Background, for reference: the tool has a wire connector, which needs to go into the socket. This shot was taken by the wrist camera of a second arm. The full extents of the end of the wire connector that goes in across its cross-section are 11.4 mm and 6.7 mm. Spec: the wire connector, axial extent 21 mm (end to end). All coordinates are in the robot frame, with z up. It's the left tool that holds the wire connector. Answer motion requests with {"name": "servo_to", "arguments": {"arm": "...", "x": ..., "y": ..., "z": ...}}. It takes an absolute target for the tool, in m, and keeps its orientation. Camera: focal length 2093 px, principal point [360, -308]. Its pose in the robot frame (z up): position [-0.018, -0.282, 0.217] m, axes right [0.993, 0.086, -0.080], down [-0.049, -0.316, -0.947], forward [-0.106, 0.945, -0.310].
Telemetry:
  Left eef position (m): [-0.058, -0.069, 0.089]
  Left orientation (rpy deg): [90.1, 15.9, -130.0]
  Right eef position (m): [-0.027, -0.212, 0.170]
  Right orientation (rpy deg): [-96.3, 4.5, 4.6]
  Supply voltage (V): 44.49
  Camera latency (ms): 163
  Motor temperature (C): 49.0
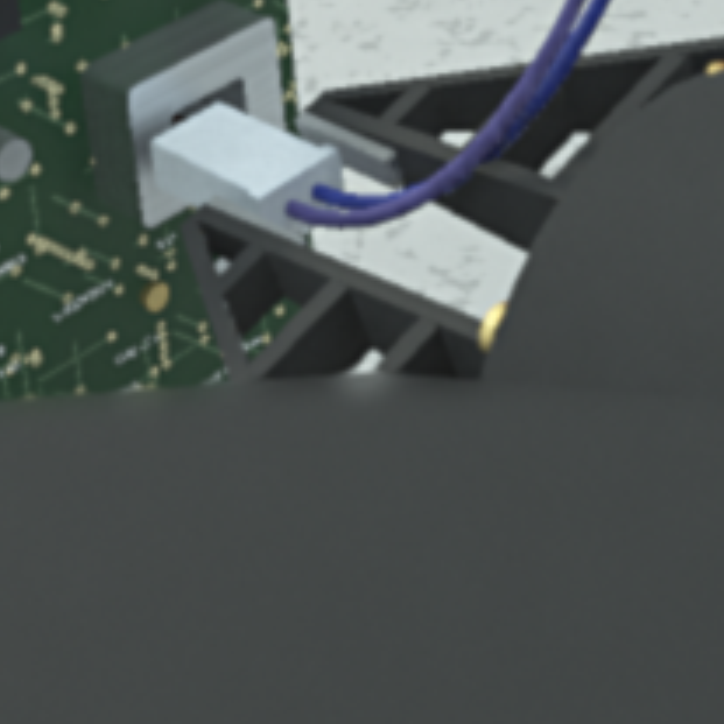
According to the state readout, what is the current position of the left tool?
[-0.058, -0.069, 0.089]
